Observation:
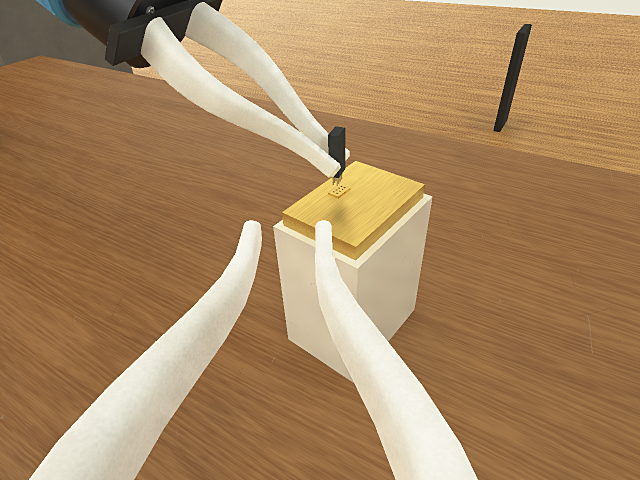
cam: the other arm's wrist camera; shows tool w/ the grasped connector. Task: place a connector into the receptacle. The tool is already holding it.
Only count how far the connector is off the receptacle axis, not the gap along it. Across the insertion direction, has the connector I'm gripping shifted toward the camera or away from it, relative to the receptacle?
It has shifted toward the camera.
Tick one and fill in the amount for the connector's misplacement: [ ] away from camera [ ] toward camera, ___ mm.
Toward camera, 2 mm
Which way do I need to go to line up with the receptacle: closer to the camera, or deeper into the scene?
Deeper into the scene.
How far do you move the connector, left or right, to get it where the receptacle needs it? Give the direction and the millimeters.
1 mm right
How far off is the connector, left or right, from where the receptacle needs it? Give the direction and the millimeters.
1 mm left
